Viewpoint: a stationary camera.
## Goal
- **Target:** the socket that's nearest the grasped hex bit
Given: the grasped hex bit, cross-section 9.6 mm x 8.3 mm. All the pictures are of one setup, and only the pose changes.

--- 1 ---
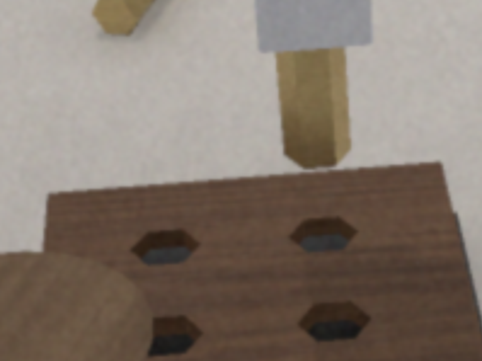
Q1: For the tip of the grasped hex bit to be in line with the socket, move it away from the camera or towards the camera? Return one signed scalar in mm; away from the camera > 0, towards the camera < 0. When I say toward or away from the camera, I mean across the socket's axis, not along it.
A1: 0.0

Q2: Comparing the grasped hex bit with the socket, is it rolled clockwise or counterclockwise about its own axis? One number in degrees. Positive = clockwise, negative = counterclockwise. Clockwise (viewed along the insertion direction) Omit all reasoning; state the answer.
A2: 0

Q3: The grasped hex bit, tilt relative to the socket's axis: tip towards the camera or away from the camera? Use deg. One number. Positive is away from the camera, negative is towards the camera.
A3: 0
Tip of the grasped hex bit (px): (317, 155)
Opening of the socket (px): (323, 234)
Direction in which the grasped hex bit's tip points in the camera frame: [0.02, 0.77, 0.63]

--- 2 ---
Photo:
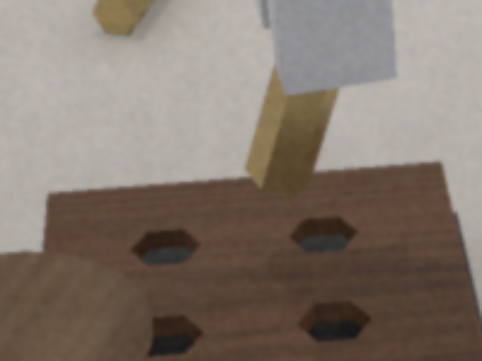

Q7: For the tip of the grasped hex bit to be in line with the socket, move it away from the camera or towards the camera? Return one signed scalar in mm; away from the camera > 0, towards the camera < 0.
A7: +1.5

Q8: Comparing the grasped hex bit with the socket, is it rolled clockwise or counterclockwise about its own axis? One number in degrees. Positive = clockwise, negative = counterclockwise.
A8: +2

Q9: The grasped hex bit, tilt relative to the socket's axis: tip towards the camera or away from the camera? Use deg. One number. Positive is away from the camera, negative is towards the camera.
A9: +2
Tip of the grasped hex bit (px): (276, 179)
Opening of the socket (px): (323, 234)
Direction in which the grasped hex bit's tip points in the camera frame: [-0.30, 0.73, 0.61]

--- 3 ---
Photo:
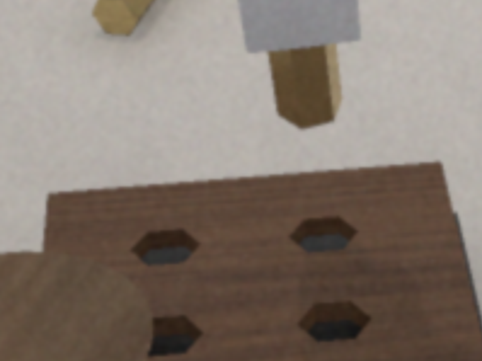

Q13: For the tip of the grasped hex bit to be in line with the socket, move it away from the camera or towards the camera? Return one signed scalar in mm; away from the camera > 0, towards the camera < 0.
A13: -3.6

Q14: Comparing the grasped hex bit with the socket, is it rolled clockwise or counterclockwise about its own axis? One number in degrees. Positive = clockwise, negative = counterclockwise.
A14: -11

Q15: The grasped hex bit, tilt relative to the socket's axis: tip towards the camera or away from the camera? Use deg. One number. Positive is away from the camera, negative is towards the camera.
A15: +14
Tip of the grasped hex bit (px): (310, 109)
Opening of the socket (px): (323, 234)
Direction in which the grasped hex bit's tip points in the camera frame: [0.04, 0.59, 0.80]

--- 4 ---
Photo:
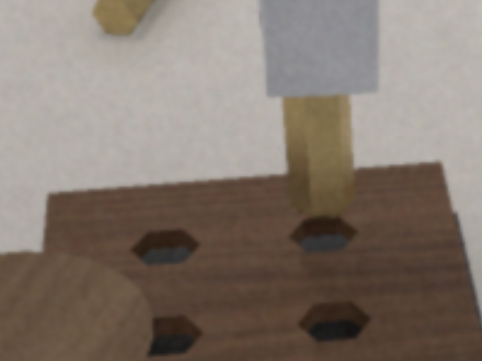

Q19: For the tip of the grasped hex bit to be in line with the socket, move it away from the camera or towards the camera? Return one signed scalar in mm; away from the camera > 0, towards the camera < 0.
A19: +2.4

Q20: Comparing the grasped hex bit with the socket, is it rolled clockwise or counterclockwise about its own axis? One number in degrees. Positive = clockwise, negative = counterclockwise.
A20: -8

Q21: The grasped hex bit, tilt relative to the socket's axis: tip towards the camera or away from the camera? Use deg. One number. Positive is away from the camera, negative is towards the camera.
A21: -7
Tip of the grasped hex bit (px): (322, 205)
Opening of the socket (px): (323, 234)
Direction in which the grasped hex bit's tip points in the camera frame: [0.02, 0.84, 0.54]
